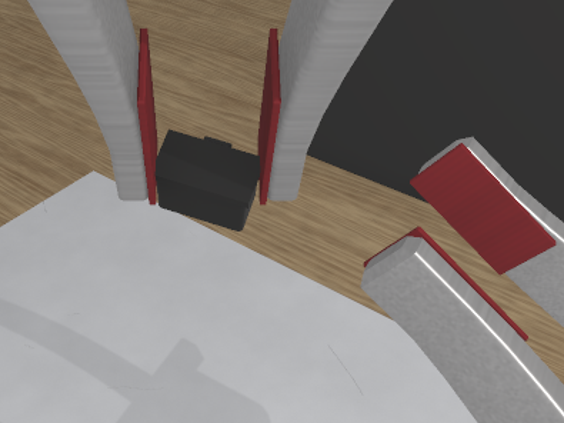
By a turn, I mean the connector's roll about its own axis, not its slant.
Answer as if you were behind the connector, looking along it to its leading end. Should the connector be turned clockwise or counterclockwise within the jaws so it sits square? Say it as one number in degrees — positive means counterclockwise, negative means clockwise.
19
